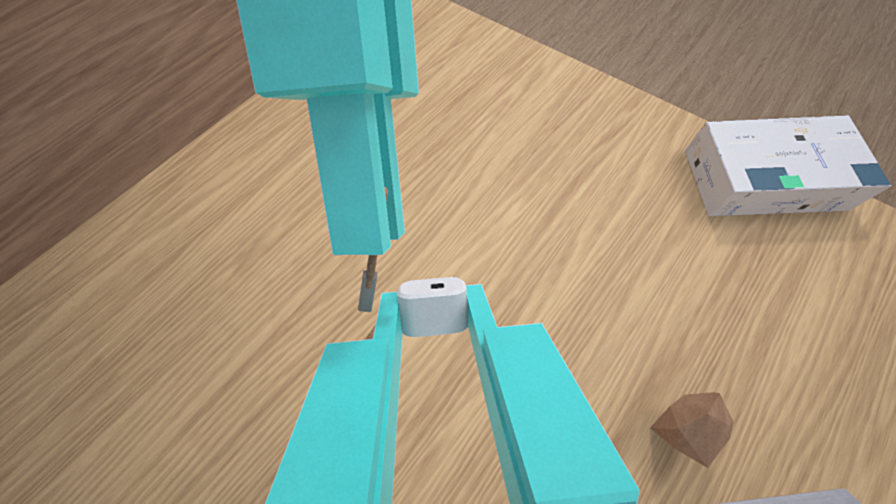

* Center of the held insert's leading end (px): [365, 307]
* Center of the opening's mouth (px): [437, 285]
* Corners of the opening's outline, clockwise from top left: [430, 283], [443, 282], [444, 288], [430, 289]
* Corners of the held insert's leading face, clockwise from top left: [358, 302], [372, 304], [371, 312], [357, 311]
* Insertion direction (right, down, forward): [0.07, 0.95, 0.32]
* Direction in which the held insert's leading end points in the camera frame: [-0.22, 0.86, 0.47]
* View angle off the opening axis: 67°
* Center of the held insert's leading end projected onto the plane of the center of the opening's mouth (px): [365, 310]
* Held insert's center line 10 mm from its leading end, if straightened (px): [360, 278]

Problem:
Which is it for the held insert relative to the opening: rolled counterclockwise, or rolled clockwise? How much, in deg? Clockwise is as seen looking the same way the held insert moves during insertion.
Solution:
Can't tell exactly from this view: somewhere between 6° clockwise and 27° counterclockwise. A closer look or another angle would help.

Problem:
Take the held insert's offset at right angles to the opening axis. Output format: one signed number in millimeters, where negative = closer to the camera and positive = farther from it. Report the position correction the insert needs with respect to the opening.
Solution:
12.6

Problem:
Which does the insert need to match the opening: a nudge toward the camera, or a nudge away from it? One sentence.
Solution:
It needs a nudge away from the camera.

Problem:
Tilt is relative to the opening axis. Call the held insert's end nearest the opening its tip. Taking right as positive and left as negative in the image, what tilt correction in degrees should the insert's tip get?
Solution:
15°

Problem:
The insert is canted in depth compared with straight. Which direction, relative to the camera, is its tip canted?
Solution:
Away from the camera

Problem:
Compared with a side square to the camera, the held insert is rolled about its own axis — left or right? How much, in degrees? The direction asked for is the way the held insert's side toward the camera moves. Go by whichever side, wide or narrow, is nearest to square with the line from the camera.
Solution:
Unclear from this view: probably between 12° left and 22° right. A closer look or another angle would help.

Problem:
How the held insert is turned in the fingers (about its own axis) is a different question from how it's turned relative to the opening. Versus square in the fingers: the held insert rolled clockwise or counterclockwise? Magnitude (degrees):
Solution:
Can't tell exactly from this view: somewhere between 4° clockwise and 30° counterclockwise. A closer look or another angle would help.
